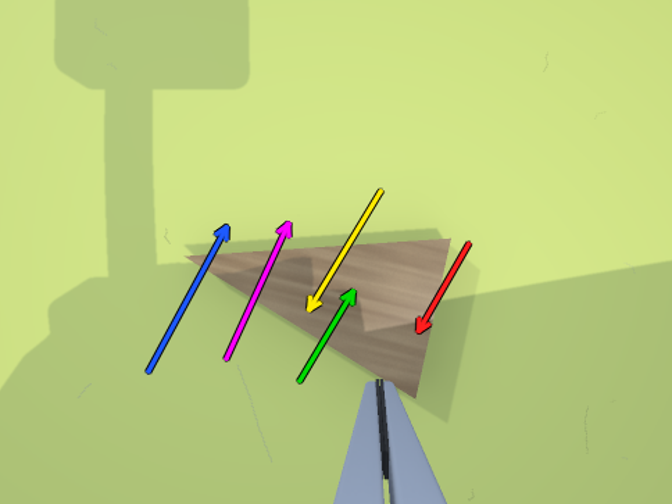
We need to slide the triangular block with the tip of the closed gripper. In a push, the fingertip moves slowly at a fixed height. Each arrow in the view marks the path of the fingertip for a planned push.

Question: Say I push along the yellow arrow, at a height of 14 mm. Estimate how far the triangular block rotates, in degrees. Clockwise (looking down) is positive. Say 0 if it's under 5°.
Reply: -23
